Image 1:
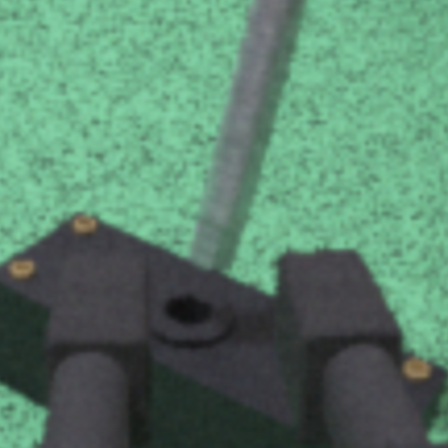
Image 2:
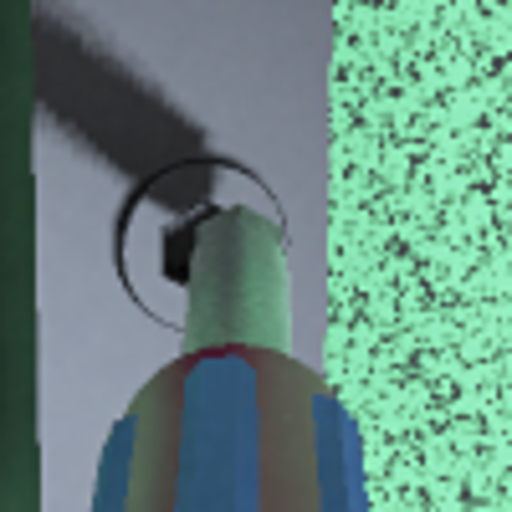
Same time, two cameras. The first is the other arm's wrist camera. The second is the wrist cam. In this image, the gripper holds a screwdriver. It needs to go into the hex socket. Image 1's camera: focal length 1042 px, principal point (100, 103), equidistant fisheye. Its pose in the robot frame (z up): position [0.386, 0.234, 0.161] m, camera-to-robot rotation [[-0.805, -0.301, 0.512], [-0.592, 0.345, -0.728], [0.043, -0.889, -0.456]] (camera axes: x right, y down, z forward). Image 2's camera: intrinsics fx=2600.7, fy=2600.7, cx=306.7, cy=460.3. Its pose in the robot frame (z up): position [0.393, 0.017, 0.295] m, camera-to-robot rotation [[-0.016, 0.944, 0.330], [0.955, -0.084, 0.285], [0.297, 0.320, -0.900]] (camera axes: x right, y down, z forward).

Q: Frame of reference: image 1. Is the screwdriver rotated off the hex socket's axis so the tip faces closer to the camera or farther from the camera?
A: closer
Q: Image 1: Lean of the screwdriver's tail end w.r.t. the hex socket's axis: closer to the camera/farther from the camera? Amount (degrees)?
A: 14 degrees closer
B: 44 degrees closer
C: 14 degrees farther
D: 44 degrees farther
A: C
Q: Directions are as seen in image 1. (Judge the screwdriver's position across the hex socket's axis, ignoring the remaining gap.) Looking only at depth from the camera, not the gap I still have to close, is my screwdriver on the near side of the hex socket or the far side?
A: It's on the near side.
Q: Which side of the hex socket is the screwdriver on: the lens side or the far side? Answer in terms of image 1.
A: the lens side
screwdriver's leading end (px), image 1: (209, 263)
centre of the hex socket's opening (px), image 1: (188, 309)
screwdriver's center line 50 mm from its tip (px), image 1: (276, 10)
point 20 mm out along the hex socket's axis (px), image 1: (197, 226)
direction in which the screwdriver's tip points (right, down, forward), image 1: [-0.22, 0.95, 0.24]
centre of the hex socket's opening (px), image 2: (205, 249)
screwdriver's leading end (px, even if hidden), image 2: (238, 247)
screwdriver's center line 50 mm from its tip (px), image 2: (237, 388)
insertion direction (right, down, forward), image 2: [-0.30, -0.32, 0.90]
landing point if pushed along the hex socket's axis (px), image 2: (206, 218)
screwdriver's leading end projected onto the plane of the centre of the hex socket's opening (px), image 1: (202, 315)
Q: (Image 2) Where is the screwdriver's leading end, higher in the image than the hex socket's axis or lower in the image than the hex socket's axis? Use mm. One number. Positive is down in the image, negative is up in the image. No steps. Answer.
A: -3
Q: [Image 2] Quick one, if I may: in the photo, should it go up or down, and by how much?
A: Down, 3 mm
